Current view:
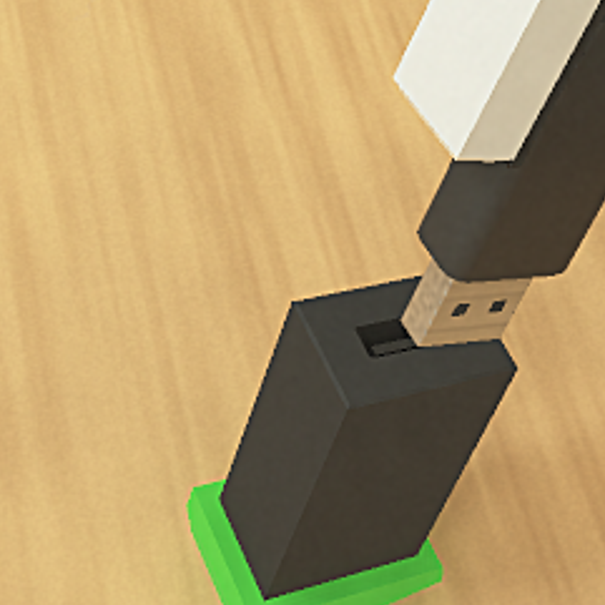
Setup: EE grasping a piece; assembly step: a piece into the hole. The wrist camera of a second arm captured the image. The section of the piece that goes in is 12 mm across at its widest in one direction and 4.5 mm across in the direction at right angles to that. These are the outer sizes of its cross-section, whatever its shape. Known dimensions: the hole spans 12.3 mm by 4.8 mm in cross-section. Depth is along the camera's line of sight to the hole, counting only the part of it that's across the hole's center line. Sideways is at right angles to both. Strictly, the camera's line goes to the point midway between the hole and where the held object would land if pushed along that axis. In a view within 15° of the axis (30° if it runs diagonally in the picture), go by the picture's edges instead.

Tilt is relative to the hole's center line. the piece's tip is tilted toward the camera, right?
yes

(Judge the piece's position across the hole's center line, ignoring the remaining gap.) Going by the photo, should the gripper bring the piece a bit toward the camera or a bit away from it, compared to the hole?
A bit away from the camera, 5.1 mm.

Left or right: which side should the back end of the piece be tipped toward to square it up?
Left

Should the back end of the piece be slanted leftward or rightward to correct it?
It should be slanted leftward.

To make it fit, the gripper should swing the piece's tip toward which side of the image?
Right

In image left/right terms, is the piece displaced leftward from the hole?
No

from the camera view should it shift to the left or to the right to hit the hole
to the left
